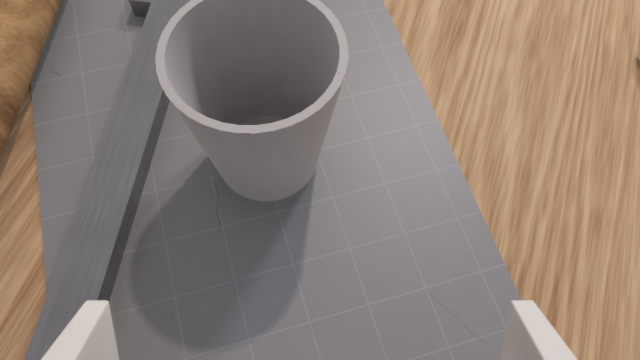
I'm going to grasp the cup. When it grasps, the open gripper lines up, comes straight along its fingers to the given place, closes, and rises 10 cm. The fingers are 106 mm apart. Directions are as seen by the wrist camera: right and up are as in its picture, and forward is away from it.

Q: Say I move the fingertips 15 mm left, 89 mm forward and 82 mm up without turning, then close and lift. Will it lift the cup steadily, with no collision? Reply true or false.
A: true
